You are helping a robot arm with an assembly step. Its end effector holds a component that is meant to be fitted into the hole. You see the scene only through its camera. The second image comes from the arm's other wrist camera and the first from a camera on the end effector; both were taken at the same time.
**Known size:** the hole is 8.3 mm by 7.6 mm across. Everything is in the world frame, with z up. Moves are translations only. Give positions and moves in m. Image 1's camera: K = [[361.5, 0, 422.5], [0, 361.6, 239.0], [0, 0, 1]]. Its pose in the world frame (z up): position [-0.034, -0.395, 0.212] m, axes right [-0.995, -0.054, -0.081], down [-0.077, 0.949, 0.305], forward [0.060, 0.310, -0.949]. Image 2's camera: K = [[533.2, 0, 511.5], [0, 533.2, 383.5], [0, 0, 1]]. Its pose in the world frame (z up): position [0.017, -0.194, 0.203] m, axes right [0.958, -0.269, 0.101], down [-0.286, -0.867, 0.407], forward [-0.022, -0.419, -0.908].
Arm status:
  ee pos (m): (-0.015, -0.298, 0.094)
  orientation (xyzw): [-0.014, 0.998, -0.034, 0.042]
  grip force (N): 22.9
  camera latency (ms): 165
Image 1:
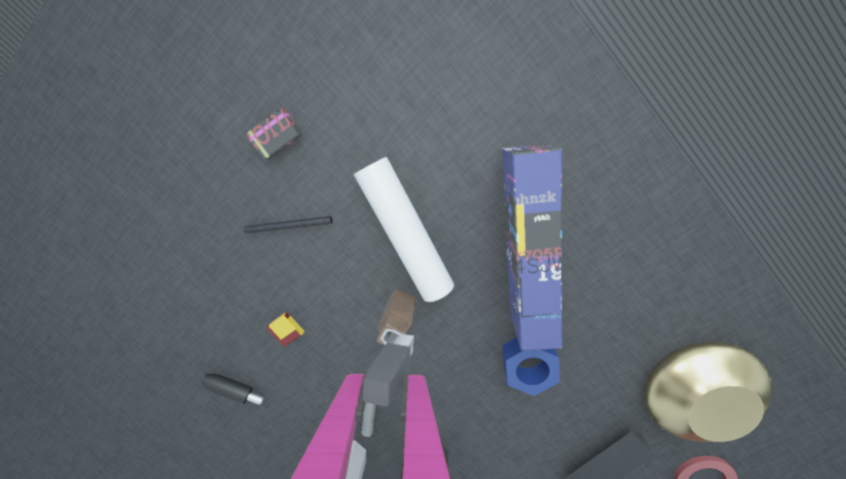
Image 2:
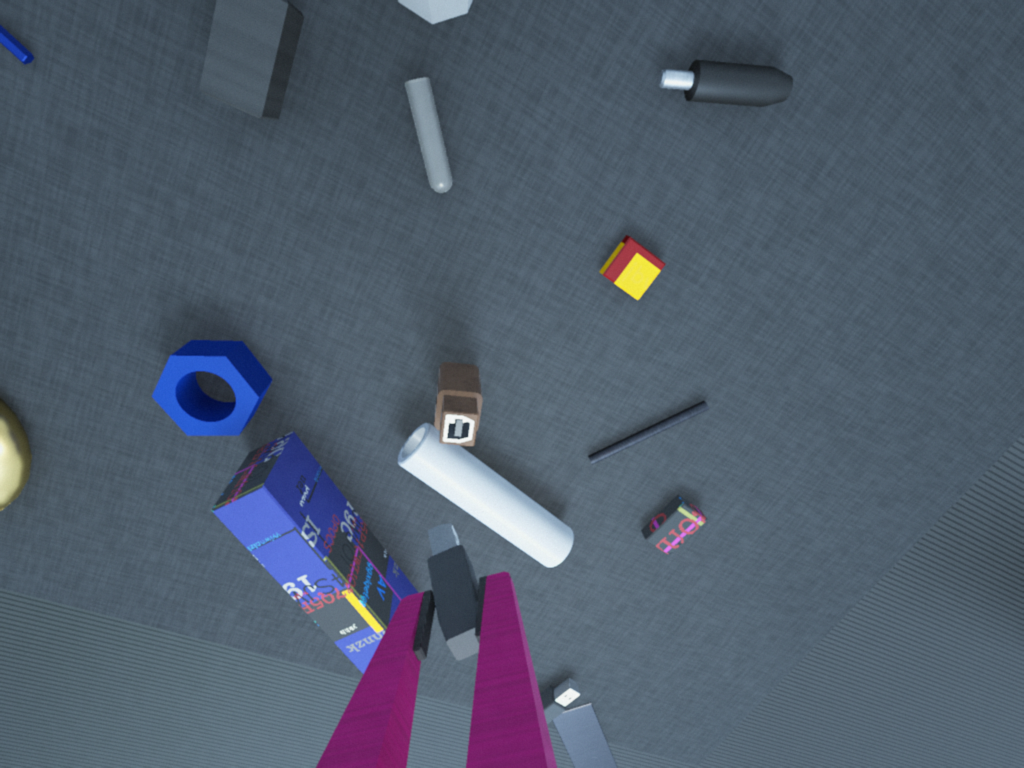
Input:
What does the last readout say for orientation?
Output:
[-0.014, 0.998, -0.034, 0.042]
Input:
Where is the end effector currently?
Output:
(-0.015, -0.298, 0.094)
